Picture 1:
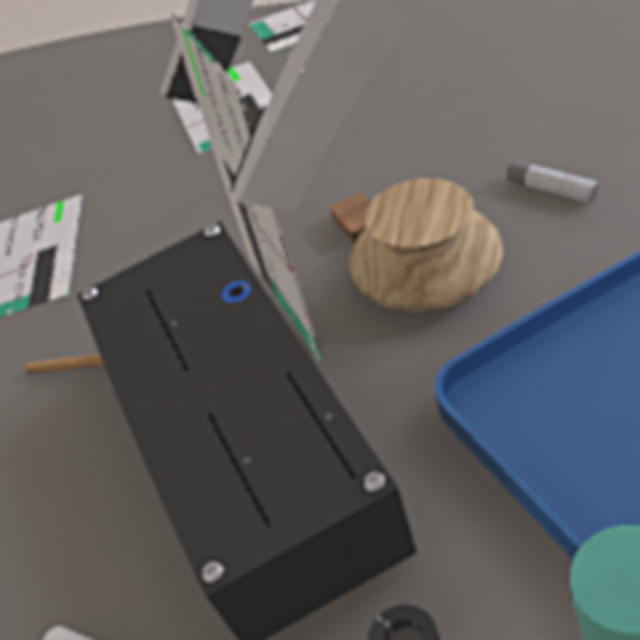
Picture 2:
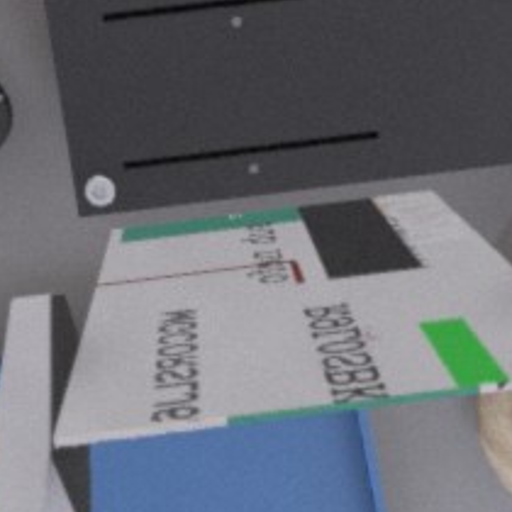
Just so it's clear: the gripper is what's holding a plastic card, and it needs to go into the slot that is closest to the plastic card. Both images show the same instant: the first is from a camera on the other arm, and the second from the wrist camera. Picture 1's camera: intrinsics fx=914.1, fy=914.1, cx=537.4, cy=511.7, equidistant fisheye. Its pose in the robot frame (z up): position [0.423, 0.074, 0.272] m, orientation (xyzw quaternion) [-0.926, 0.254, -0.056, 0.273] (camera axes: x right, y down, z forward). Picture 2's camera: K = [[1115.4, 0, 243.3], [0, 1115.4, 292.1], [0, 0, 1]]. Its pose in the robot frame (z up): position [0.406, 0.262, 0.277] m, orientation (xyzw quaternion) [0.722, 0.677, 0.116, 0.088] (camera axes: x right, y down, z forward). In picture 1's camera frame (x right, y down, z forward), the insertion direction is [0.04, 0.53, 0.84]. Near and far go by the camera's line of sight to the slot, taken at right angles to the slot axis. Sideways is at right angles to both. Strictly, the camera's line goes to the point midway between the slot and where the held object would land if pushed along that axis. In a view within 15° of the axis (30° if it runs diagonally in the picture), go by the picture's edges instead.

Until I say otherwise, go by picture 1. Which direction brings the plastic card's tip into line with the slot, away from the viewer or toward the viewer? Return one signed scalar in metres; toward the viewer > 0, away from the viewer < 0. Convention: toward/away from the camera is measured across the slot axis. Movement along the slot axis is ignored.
0.0008
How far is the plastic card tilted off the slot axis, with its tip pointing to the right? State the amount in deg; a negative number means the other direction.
0
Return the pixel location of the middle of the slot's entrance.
(318, 422)
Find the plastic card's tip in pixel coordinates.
(283, 306)
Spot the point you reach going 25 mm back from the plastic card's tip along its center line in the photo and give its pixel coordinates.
(262, 241)
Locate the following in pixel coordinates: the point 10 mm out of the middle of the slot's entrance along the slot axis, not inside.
(311, 403)
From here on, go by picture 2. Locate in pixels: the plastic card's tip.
(272, 212)
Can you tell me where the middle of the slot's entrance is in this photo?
(251, 150)
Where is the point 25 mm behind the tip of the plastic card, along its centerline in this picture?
(284, 248)
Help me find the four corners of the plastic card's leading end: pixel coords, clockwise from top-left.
(120, 228), (423, 190), (423, 196), (121, 233)
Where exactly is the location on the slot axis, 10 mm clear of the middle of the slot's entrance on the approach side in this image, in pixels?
(254, 158)
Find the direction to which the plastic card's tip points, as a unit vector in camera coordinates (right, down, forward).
[-0.05, -0.28, 0.96]
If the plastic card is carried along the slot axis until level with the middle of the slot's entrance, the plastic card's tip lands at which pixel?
(254, 158)
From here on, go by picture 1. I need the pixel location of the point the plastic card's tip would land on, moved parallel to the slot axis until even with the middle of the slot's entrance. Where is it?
(323, 419)
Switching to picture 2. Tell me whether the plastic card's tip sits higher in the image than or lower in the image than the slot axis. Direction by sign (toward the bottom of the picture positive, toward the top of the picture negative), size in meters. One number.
0.0018
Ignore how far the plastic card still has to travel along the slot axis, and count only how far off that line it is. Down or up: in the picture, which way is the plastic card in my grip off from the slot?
down
